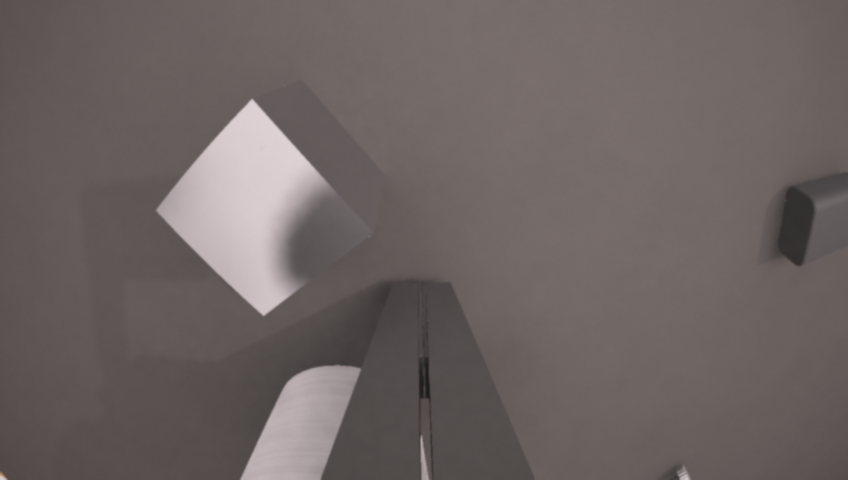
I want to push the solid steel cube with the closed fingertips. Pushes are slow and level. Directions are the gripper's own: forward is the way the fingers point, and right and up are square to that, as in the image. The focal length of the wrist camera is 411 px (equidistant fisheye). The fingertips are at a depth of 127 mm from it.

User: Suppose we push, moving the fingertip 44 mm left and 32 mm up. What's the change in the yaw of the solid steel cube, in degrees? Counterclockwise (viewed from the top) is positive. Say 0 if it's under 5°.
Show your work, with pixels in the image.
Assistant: The push goes from (422, 302) to (267, 213).
In the image, it goes mostly left.
The center of mass is at (279, 189). Projected to the push's height, it's at (293, 173).
The push's line passes below the center of mass.
Pushing left, below the center of mass, turns it clockwise.
Answer: -37

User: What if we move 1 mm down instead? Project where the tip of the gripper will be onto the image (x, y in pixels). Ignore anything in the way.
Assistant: (422, 304)

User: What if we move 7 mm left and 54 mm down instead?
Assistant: (405, 410)

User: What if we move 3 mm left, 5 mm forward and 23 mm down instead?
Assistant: (415, 347)
